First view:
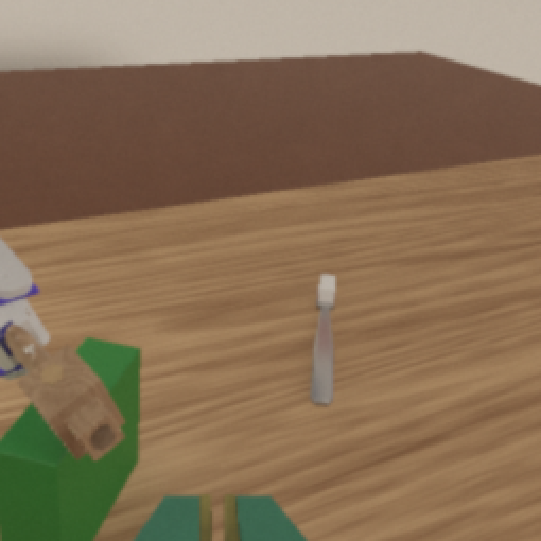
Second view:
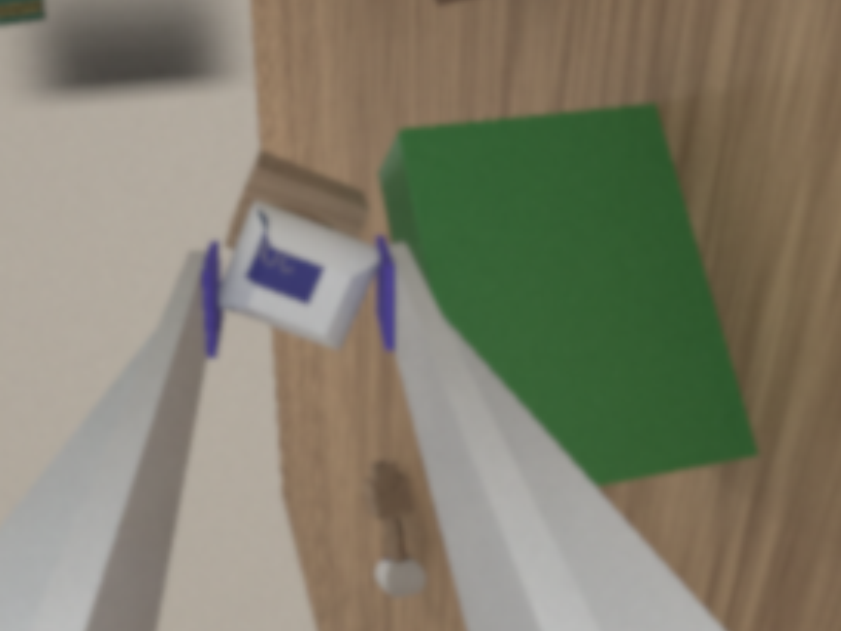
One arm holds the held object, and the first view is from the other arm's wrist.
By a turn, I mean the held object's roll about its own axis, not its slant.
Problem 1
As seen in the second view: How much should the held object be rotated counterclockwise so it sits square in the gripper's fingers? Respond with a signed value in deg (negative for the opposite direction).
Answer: 24.0
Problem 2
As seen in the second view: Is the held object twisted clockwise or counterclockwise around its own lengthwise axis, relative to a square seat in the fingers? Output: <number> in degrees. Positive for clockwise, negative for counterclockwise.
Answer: 24.0
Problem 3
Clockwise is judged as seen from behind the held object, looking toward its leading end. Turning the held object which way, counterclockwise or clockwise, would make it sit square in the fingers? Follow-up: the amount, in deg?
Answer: Counterclockwise, 24.0 deg
